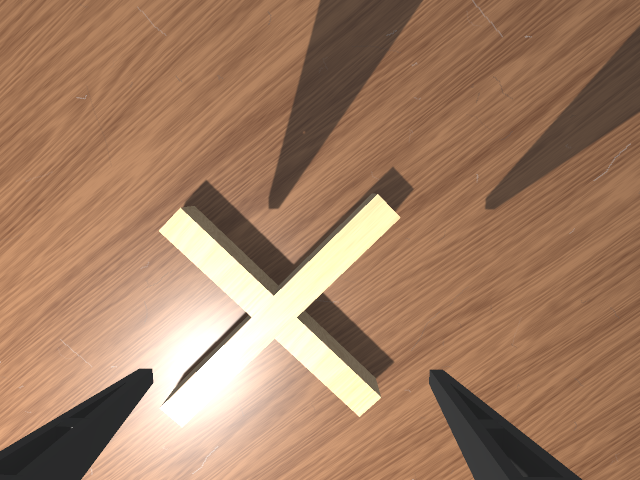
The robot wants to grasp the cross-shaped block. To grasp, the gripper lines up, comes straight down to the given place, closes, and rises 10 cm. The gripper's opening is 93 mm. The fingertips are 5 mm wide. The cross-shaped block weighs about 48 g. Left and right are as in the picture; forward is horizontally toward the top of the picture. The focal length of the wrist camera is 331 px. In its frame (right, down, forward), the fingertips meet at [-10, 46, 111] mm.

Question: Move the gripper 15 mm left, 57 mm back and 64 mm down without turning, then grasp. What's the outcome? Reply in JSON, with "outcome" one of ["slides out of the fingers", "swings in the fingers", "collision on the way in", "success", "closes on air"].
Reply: {"outcome": "collision on the way in"}
